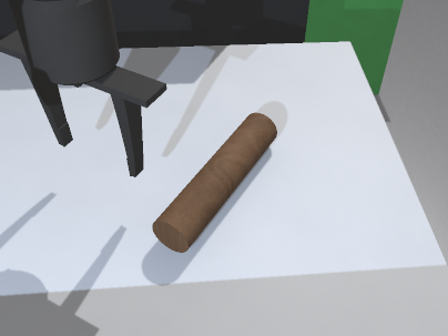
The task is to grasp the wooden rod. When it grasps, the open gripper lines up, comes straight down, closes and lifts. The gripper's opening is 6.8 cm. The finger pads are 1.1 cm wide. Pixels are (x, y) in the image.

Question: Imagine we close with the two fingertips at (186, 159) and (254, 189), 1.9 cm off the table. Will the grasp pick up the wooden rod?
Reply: Yes.
